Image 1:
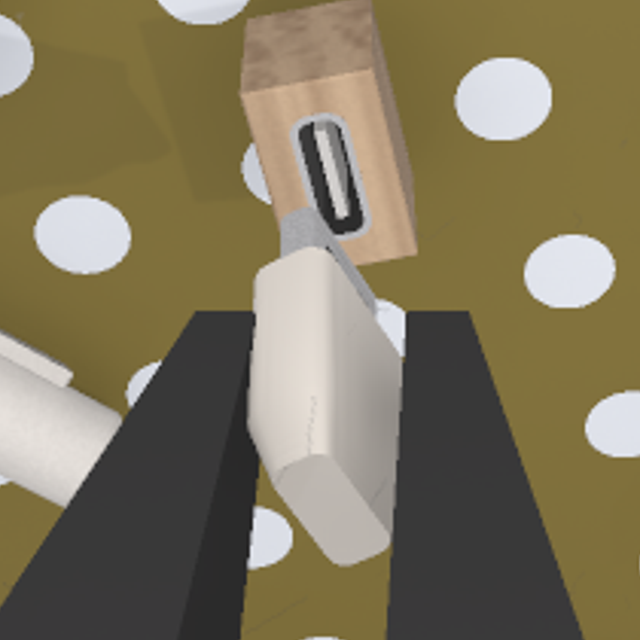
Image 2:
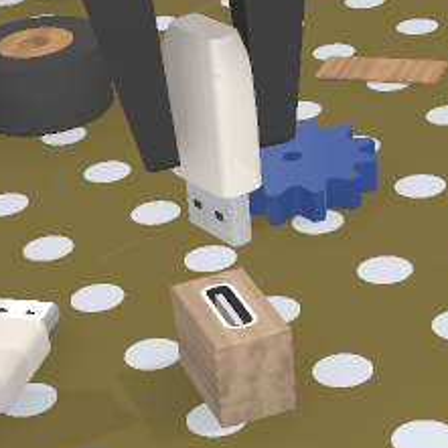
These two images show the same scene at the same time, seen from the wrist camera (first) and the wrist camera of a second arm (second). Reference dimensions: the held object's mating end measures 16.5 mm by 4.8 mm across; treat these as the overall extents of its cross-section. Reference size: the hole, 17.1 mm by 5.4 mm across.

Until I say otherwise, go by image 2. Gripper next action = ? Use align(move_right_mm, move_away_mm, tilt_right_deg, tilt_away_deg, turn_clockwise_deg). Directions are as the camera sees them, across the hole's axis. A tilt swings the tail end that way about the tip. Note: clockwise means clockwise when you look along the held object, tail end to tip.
align(0.3, 0.2, -1, 0, 16)
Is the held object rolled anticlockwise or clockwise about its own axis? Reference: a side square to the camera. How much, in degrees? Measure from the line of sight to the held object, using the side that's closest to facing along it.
33.7° anticlockwise
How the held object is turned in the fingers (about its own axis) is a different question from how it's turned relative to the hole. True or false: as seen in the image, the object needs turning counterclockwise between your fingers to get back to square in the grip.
False
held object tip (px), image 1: (328, 261)
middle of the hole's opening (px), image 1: (331, 178)
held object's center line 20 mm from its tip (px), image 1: (330, 372)
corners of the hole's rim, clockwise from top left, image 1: (294, 125), (337, 117), (366, 229), (325, 237)
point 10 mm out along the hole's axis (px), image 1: (331, 224)
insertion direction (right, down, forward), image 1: [-0.06, -0.49, 0.87]
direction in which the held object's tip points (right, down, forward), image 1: [-0.07, -0.49, 0.87]
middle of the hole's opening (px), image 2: (228, 305)
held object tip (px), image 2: (220, 230)
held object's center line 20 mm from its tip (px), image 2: (212, 134)
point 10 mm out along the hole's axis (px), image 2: (224, 262)
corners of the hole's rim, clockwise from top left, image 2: (203, 290), (226, 284), (255, 321), (230, 328)
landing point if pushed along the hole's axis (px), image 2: (227, 306)
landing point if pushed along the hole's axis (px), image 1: (329, 179)
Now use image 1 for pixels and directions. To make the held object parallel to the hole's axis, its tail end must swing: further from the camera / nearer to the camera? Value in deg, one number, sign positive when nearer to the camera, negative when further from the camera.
-0.2
